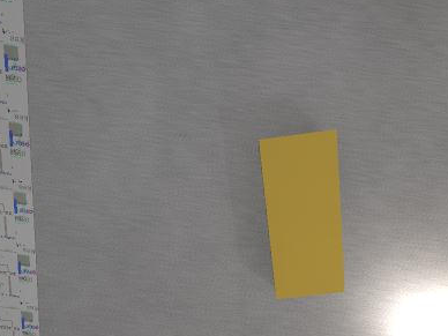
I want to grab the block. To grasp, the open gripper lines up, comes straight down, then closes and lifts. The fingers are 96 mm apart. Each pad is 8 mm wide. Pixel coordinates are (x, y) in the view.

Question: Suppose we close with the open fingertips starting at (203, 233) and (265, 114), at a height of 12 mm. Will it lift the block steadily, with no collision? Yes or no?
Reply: No
